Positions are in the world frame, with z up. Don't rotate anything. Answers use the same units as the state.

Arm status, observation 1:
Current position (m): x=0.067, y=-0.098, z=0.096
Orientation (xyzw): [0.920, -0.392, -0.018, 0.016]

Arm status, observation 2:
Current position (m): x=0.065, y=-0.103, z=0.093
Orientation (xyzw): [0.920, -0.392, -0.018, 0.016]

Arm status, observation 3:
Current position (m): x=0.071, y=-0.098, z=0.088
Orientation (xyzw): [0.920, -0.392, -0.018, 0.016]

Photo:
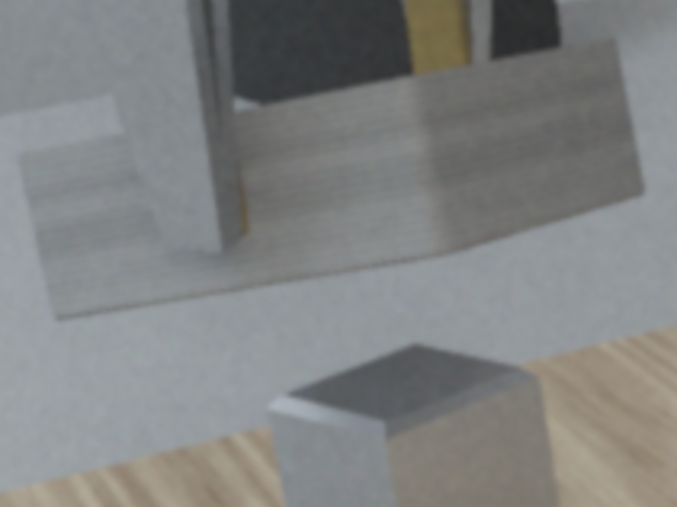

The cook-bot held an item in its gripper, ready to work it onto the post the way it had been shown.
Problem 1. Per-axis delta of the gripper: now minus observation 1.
x=0.004, y=0.000, z=-0.008
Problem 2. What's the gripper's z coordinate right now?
0.088 m
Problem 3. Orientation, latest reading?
[0.920, -0.392, -0.018, 0.016]
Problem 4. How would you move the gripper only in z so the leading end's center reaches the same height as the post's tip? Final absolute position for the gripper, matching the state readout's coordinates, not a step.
x=0.071, y=-0.098, z=0.078
